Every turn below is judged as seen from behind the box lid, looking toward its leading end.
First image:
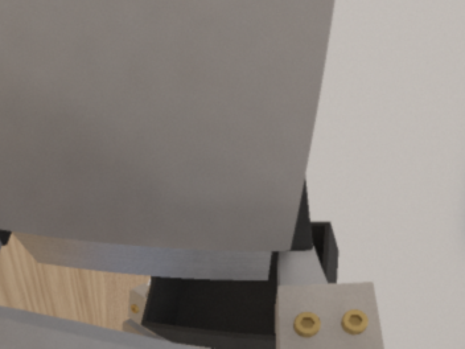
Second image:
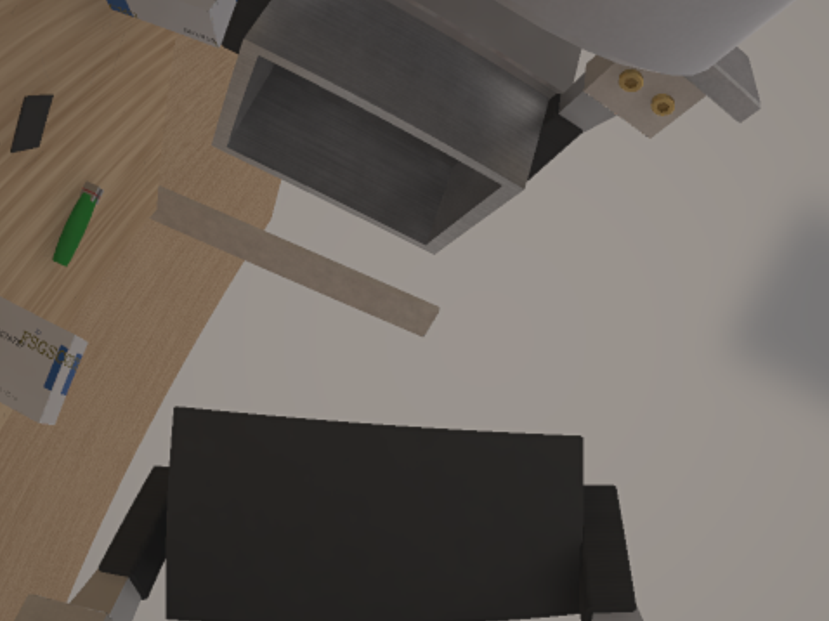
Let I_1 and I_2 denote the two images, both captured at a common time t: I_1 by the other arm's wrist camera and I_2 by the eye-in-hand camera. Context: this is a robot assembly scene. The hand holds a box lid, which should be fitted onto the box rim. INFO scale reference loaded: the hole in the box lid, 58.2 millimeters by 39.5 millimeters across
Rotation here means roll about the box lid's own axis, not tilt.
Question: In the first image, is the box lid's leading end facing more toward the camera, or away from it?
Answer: toward
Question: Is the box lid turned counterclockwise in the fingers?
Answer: no
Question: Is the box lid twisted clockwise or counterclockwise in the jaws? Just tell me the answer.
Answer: clockwise
